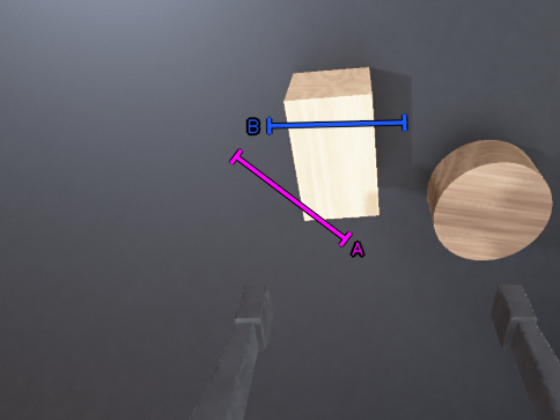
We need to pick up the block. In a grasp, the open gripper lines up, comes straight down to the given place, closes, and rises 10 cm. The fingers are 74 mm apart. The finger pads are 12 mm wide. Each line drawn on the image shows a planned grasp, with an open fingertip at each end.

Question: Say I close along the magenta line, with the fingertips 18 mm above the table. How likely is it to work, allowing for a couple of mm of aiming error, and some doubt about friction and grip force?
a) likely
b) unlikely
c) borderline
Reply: b
